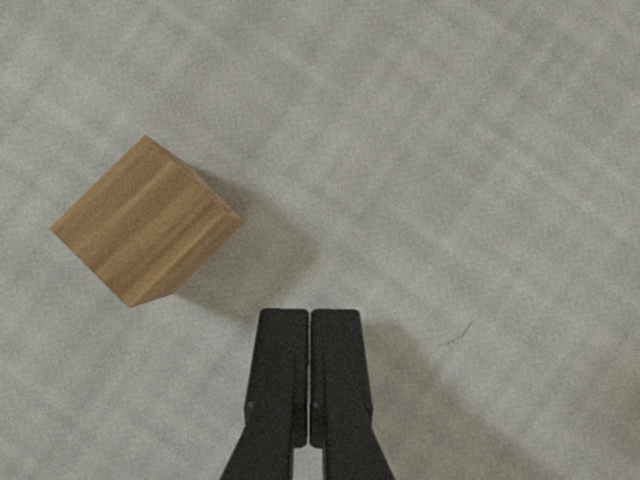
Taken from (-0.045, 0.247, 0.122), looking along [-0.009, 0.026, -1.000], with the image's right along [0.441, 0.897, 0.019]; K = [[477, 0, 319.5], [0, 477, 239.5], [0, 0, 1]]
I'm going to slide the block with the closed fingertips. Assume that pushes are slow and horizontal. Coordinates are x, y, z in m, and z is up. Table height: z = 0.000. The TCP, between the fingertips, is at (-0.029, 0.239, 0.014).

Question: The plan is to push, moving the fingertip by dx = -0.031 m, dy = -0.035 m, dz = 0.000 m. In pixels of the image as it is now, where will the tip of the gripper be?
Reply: (105, 272)

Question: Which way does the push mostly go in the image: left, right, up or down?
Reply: left

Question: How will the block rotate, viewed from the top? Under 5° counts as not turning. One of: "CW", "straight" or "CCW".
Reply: CW

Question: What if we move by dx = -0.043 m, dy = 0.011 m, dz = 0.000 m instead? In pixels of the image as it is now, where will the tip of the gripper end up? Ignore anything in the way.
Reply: (270, 134)
